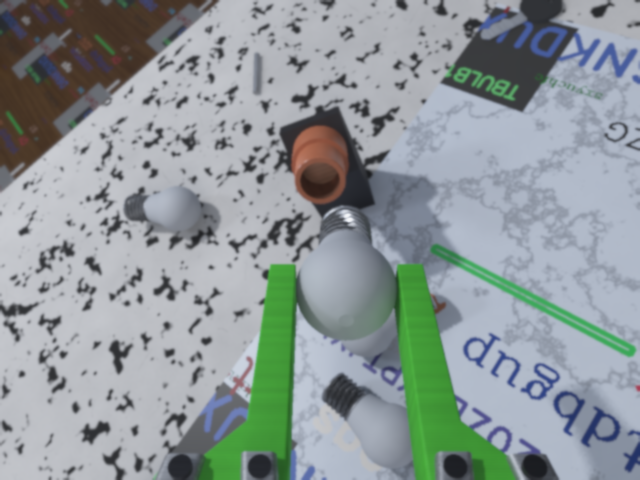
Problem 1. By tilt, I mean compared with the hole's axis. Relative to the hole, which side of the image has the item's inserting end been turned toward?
Right
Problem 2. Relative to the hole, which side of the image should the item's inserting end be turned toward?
Left
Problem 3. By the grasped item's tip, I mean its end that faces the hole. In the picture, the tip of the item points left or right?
right
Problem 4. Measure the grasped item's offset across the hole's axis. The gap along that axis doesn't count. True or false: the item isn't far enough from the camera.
True
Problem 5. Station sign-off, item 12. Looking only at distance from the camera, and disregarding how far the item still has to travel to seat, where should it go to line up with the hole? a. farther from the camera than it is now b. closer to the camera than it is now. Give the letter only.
a
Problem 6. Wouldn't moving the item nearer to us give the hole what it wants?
No
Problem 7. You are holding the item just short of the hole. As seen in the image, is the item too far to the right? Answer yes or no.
Yes
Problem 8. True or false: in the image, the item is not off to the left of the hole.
True
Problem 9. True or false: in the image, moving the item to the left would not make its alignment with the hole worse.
True
